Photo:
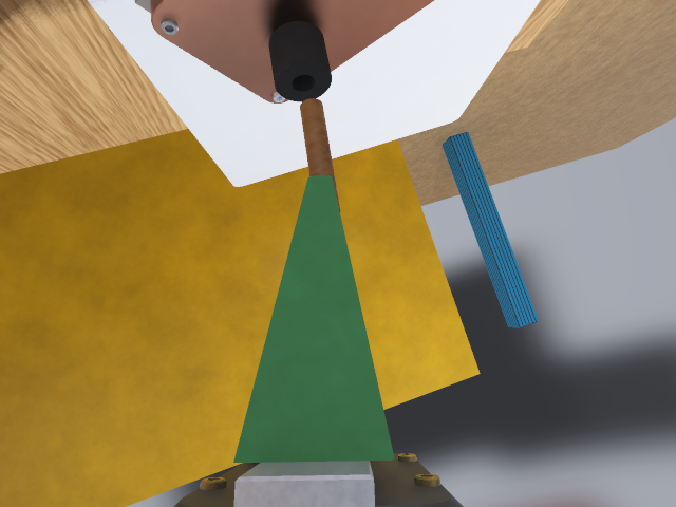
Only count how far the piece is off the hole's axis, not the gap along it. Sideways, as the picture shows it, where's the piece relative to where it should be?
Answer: Too far right

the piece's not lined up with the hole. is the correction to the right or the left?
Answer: to the left

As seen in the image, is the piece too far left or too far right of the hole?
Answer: Too far right
